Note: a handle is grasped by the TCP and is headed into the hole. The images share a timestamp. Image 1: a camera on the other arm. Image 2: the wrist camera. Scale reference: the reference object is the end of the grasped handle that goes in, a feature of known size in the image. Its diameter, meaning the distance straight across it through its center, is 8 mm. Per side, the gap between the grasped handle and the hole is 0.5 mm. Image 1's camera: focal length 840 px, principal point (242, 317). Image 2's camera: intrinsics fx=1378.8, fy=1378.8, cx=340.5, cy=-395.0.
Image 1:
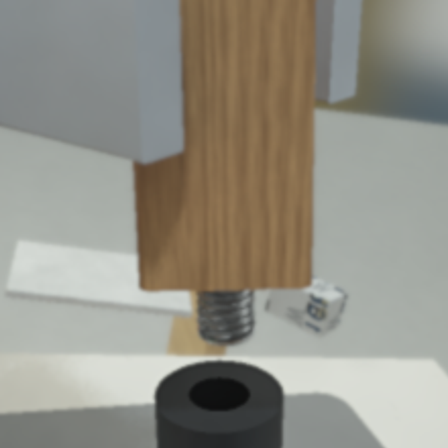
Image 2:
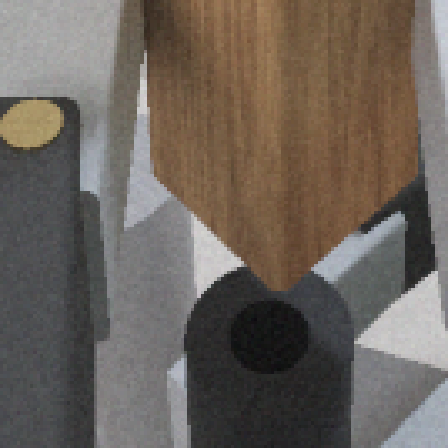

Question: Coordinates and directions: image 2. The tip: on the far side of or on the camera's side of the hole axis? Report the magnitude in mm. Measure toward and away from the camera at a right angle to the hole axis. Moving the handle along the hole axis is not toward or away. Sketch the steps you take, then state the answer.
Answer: Image 2: tip at (286, 237), hole at (269, 335)
Image 1: tip at (226, 333), hole at (219, 393)
Let g be the gap along the axis, d the offset away from image 2's camera, and s the offset to the right in image 2
s ≈ 1.9 mm
In image 2 it looks 9.4 mm out along the axis: 0.57 g + 0.82 d - 0.01 s = 9.4
In image 1 it looks 8.0 mm out along the axis: 0.83 g - 0.38 d - 0.41 s = 8.0
Solving: g = 12.0 mm, d = 3.1 mm
Answer: Far side, 3.1 mm
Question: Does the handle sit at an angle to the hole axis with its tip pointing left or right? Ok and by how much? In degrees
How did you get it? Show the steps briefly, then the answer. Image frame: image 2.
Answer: Tip at (286, 237)
30 mm back along its center line: (281, 39)
If it were straight, that would be at (287, 31)
The difference has a component of 5.5 px left
At about 10.14 px/mm, that's 5.5 / 10.14 = 0.5 mm
Its tail end leans asin(0.5 / 30) = 1° that way, so its tip points right
Answer: Right, 1°
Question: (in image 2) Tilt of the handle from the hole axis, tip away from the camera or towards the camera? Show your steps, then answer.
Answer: If it were straight, the handle would be seen about 38° from end-on
It's seen about 36° from end-on
Its tail end leans 38 - 36 = 2° towards the camera, so its tip points away from the camera
Answer: Away
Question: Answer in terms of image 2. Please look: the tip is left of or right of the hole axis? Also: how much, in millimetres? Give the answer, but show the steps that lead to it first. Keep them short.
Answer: Tip at (286, 237), hole at (269, 335)
Gap along the axis ≈ 12.0 mm
Pushed straight in, it lands at (286, 309)
Its miss has a component of 16.9 px right
Scale that way ≈ 8.95 px/mm
Offset = 16.9 / 8.95 = 1.9 mm
Answer: Right, 1.9 mm
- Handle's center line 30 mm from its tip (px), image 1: (222, 108)
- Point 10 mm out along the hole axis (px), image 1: (218, 333)
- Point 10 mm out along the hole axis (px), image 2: (269, 275)
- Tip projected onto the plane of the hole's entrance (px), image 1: (226, 407)
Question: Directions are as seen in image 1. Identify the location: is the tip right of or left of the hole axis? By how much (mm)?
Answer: Right, 1.0 mm
